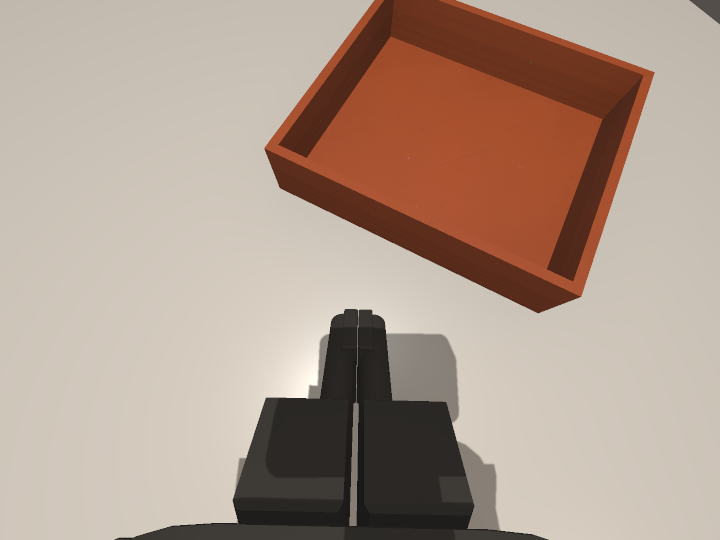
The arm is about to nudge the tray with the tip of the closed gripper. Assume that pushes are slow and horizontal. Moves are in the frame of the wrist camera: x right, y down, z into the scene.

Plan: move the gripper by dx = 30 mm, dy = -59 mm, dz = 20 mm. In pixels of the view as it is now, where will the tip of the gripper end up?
(428, 189)

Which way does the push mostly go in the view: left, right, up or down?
up

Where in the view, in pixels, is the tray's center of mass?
(456, 140)

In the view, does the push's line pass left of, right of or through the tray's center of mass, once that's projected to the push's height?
Through it

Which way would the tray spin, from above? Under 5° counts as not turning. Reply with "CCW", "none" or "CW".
none

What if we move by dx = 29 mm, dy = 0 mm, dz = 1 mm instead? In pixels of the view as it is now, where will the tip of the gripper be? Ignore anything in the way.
(436, 335)

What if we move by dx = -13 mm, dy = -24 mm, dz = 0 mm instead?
(321, 269)

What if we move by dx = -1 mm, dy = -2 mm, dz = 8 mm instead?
(354, 326)
